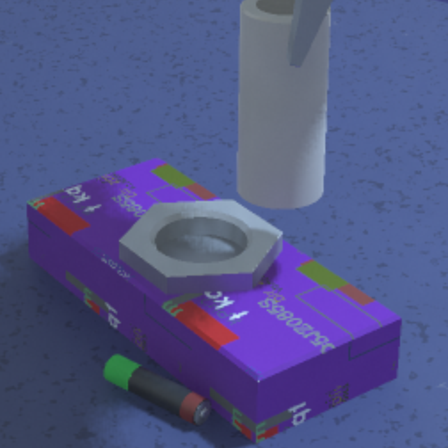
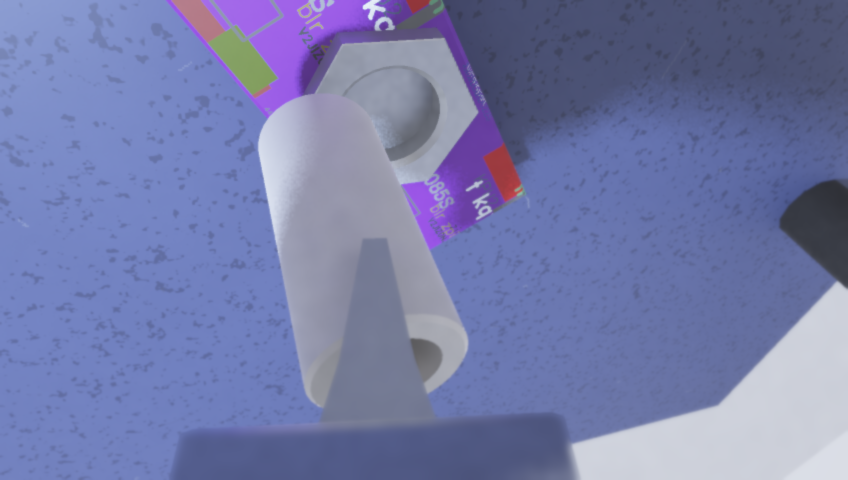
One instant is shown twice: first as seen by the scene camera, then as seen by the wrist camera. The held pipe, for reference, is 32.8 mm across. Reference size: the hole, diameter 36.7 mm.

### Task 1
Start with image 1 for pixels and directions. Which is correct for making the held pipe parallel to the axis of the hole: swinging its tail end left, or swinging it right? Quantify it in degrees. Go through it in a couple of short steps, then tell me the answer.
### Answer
Tip at (280, 189)
50 mm back along its center line: (283, 68)
If it were straight, that would be at (284, 69)
The difference has a component of 0.9 px left
At about 2.73 px/mm, that's 0.9 / 2.73 = 0.3 mm
Its tail end leans asin(0.3 / 50) = 0° that way
So: 0°
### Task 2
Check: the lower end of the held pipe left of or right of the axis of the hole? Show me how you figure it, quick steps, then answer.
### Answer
Tip at (280, 189), hole at (201, 235)
Gap along the axis ≈ 25.7 mm
Pushed straight in, it lands at (278, 247)
Its miss has a component of 77.0 px right
Scale that way ≈ 2.56 px/mm
Offset = 77.0 / 2.56 = 30.1 mm
So: right
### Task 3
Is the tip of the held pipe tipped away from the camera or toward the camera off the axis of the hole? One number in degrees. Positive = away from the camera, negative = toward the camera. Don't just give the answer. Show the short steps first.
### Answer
Tip at (280, 189)
50 mm back along its center line: (283, 68)
If it were straight, that would be at (284, 69)
The difference has a component of 1.7 px away from the camera
At about 1.13 px/mm, that's 1.7 / 1.13 = 1.5 mm
Its tail end leans asin(1.5 / 50) = 2° that way, so its tip points toward the camera
So: -2
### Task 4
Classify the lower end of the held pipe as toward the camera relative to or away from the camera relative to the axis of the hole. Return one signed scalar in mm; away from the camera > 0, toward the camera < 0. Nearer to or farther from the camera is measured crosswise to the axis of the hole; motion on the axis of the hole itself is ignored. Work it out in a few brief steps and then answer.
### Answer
Image 1: tip at (280, 189), hole at (201, 235)
Image 2: tip at (318, 145), hole at (391, 121)
Let g be the gap along the axis, d the offset away from image 1's camera, and s the offset to the right in image 1
s ≈ 30.1 mm
In image 1 it looks 18.1 mm out along the axis: 0.86 g + 0.51 d - 0.01 s = 18.1
In image 2 it looks -21.1 mm across the axis (right is positive): -0.56 d - 0.83 s = -21.1
Solving: g = 25.5 mm, d = -6.9 mm
So: -6.9
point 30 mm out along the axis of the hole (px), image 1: (202, 168)
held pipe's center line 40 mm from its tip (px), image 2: (350, 245)
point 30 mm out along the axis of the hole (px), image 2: (417, 174)
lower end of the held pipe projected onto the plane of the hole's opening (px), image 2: (303, 98)
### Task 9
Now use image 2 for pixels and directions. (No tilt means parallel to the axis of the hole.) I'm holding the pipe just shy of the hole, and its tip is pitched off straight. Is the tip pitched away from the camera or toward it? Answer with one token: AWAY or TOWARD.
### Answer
TOWARD
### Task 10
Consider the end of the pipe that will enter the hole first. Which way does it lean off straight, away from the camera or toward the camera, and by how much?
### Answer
Toward the camera, 2°
